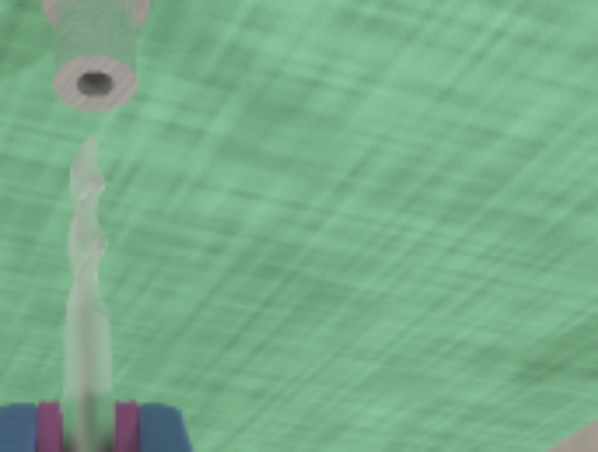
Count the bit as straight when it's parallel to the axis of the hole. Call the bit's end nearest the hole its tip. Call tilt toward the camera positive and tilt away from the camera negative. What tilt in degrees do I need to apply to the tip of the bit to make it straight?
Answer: +18°
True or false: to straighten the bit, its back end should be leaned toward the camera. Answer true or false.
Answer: false
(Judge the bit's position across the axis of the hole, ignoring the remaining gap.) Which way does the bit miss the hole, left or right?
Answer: left
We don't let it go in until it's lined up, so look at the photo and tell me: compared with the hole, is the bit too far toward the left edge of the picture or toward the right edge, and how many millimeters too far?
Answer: Toward the left edge, 0.8 mm
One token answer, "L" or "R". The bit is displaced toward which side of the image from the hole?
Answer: L
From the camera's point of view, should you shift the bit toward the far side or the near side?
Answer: The near side
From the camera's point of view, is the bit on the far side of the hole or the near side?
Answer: The far side
